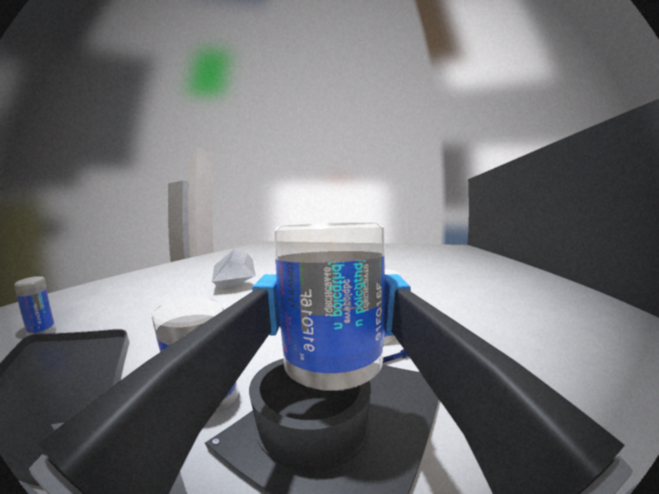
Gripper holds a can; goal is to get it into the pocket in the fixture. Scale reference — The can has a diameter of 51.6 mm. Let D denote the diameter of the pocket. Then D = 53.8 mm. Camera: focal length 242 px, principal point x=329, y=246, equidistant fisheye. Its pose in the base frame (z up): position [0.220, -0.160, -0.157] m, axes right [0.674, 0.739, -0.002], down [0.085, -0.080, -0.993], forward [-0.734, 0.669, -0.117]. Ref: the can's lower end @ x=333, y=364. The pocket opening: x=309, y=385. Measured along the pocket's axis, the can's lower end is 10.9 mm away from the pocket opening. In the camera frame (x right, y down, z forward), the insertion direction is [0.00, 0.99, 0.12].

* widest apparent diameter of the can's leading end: 90 px
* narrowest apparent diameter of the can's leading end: 45 px
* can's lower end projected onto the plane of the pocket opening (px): x=333, y=379
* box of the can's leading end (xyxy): [288, 344, 378, 390]

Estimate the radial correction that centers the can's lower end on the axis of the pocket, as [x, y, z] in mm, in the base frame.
[-4.8, -12.7, 0.0]

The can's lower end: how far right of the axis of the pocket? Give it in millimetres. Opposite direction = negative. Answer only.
12.9

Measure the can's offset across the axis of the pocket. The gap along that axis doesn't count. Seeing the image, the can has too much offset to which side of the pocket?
The right

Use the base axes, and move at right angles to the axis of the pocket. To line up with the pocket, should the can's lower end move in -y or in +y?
-y
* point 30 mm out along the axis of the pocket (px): x=307, y=337

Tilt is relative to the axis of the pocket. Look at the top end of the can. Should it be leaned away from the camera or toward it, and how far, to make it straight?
Toward the camera, 3 degrees

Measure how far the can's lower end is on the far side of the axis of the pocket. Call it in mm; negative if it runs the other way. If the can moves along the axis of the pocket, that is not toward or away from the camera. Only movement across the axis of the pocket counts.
4.5

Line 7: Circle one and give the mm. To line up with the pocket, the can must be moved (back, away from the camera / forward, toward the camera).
Forward, toward the camera, 4.5 mm
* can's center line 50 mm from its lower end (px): x=330, y=272

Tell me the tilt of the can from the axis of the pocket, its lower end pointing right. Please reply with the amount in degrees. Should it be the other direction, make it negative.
2

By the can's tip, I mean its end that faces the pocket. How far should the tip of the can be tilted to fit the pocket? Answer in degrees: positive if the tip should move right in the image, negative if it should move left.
-2°
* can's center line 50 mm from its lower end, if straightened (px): x=333, y=274

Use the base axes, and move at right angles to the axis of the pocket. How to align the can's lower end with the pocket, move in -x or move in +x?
-x

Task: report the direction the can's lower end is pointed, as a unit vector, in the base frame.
[0.06, -0.02, -1.00]
